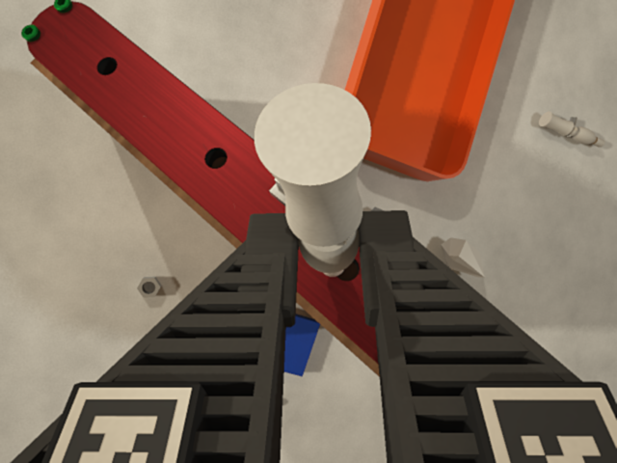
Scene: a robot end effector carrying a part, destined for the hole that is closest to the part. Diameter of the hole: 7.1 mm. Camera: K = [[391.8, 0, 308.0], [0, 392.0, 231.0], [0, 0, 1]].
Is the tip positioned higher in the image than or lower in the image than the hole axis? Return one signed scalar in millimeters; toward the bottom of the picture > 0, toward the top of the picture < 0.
-0.4

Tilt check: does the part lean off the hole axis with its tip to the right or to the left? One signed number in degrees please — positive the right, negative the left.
+1

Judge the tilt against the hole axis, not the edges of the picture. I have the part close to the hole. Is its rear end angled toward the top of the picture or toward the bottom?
Top

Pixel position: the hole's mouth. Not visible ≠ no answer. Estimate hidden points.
[346, 268]

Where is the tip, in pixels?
[332, 264]

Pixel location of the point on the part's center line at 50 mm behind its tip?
[319, 183]

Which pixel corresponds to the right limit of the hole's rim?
[359, 268]

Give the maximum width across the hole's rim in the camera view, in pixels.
26 px

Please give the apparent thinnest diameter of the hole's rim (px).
25 px

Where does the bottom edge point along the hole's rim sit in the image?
[346, 281]

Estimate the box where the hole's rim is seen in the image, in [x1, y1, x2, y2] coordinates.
[333, 255, 359, 281]

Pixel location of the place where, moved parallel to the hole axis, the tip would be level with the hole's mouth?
[332, 267]

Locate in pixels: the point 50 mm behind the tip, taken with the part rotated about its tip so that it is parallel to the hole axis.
[328, 208]

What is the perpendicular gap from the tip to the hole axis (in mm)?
3.9 mm
